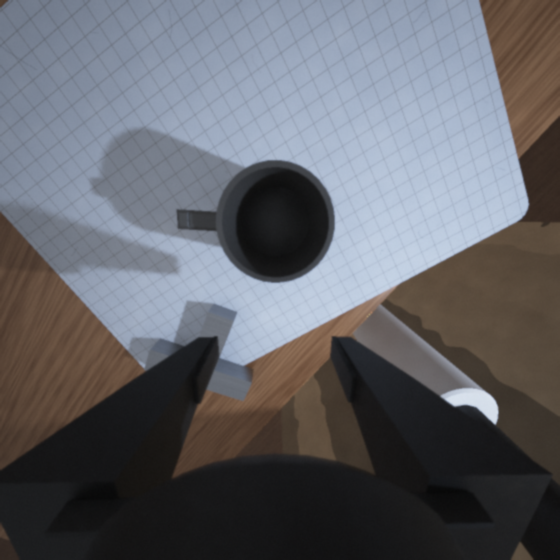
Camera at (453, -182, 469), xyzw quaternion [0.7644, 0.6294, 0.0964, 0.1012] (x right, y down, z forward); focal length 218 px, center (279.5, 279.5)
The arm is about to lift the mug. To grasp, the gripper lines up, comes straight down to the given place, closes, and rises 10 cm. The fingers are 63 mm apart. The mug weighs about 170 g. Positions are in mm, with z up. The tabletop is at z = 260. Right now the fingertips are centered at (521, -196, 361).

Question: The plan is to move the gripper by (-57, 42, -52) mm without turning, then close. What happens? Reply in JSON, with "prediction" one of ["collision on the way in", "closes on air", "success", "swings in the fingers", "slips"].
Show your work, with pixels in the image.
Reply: Open fingertips: (273, 226) and (361, 226)
Their height above the table: 49 mm
Way in: clear.
The fingers overlap it by 32 mm from their tips.
Width at the pads: 4 mm
Once gripped, the pads press on it about 5° from head-on.
Weight: about 170 g
Center of mass: (267, 223), 38 mm horizontally from the middle of where it's gripped
The pads can hold that.
Answer: {"prediction": "success"}

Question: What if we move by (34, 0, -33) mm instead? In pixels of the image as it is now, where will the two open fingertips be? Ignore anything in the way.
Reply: (242, 361) and (325, 360)

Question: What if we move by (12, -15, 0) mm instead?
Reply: (198, 369) and (307, 368)

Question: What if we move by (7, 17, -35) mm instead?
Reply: (256, 323) and (343, 323)

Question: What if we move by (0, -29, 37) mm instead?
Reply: (127, 410) and (283, 409)
